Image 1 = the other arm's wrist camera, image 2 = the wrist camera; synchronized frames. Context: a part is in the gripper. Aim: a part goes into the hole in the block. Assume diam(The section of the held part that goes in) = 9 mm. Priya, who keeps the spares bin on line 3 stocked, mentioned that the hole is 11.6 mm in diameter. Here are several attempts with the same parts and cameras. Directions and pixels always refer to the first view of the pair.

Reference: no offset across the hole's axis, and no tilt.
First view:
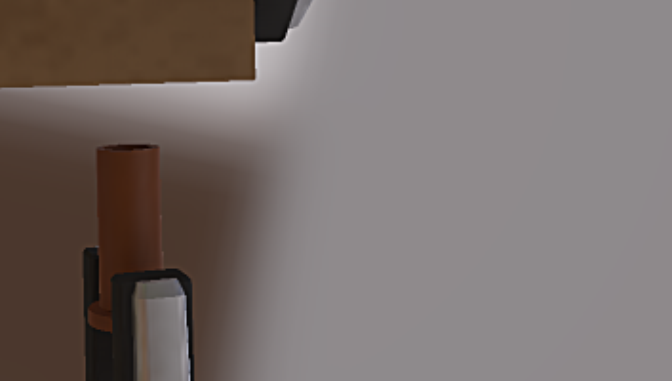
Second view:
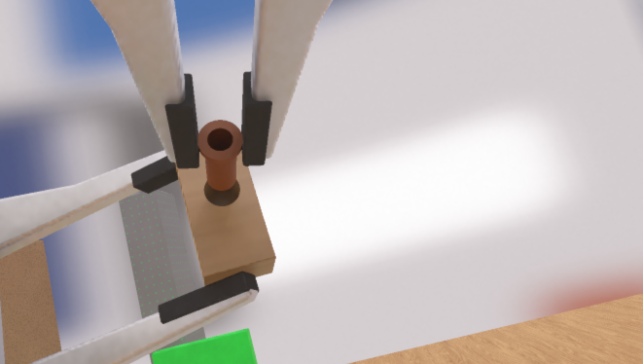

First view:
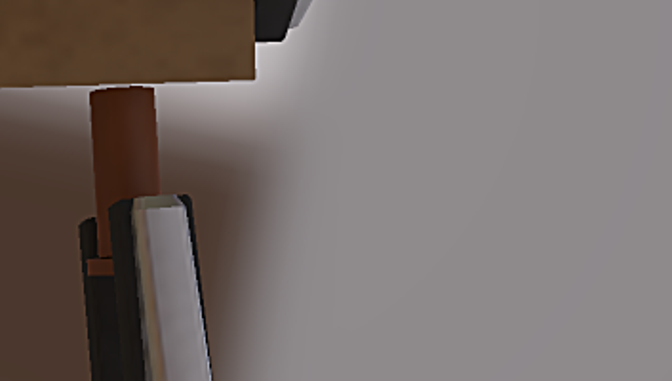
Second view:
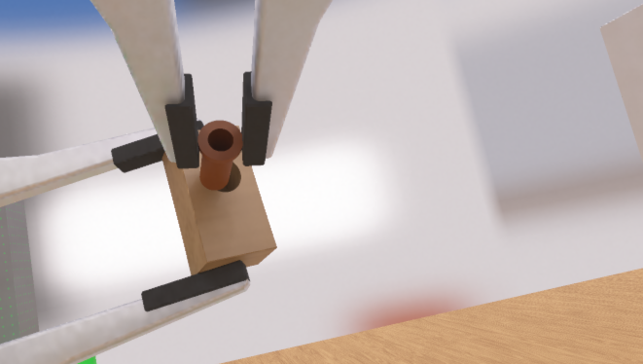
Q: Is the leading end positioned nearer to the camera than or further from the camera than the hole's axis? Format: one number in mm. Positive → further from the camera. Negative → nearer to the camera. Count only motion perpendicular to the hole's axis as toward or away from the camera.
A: -3.6
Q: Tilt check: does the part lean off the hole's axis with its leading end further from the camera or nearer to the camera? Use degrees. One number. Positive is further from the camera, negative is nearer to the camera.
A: +11
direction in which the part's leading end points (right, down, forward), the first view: [-0.07, -0.98, 0.20]
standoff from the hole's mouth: 1.3 mm

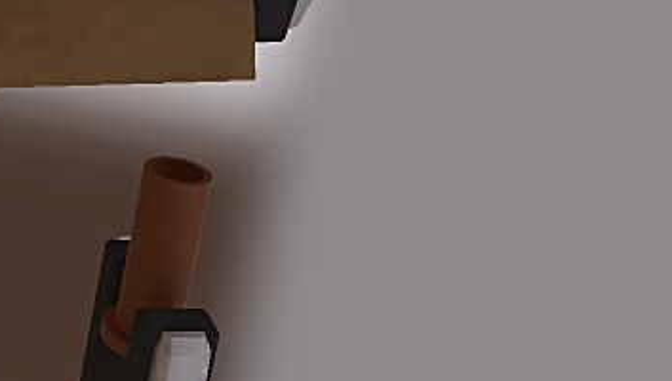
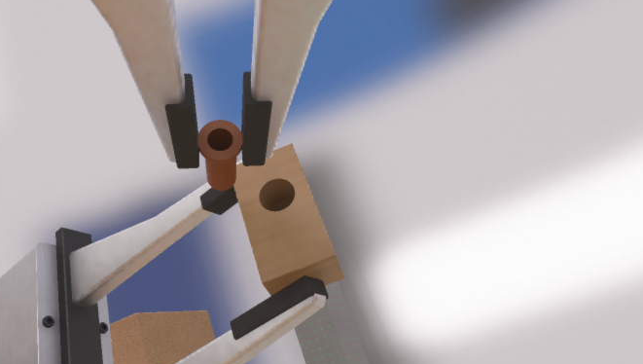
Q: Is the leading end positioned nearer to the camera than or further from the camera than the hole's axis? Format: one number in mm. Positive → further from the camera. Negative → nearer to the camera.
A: -13.2
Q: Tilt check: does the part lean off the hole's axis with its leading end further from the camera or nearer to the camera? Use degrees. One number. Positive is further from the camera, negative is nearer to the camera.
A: -15
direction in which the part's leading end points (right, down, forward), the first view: [0.18, -0.96, -0.23]
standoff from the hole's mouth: 11.2 mm

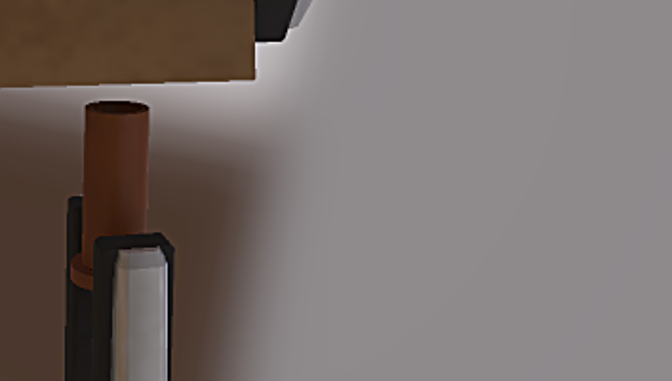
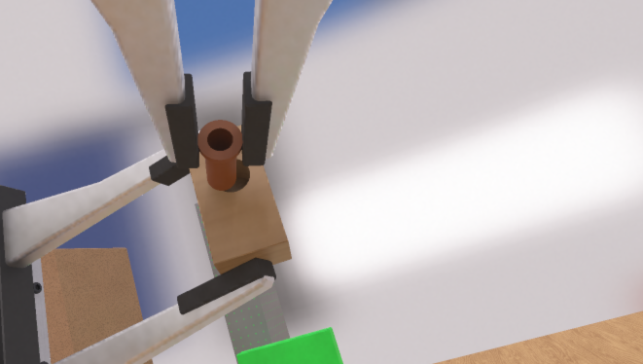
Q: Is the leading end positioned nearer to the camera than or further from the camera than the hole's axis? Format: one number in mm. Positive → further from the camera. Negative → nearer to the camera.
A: -3.1
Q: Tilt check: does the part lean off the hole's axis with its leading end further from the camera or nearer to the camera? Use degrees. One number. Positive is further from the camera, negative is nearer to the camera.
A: -8
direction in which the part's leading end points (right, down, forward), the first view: [0.03, -0.99, -0.12]
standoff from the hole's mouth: 3.7 mm

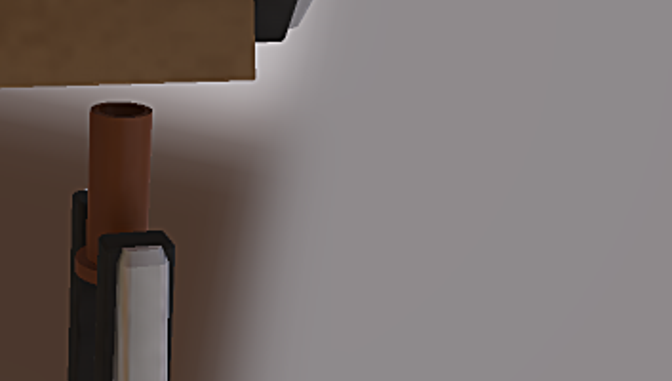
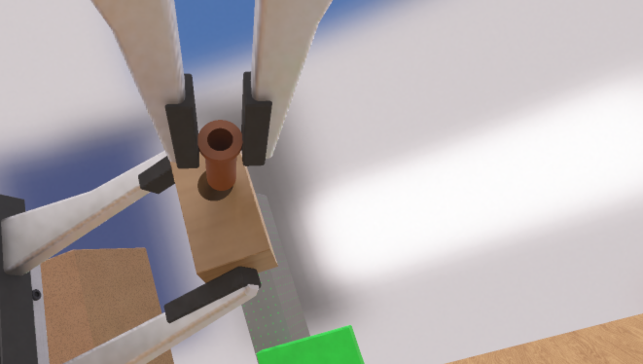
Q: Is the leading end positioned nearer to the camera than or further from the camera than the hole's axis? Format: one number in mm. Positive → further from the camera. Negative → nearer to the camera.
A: +2.8
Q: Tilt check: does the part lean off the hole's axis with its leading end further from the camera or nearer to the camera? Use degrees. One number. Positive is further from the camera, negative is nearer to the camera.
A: -11
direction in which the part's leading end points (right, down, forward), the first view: [0.04, -0.99, -0.16]
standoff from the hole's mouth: 4.4 mm

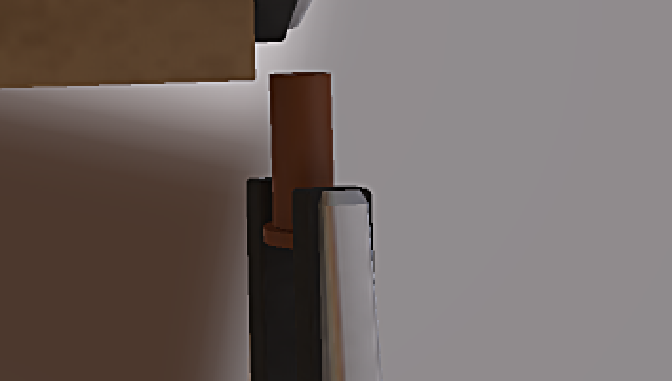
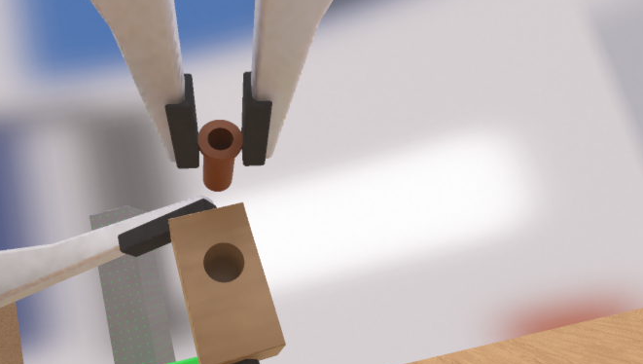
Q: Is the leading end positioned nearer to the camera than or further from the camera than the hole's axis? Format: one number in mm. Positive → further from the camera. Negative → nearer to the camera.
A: +7.6
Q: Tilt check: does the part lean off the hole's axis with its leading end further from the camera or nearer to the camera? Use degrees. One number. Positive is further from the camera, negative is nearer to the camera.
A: 0
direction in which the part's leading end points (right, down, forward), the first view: [-0.03, -1.00, 0.02]
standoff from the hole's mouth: 0.1 mm
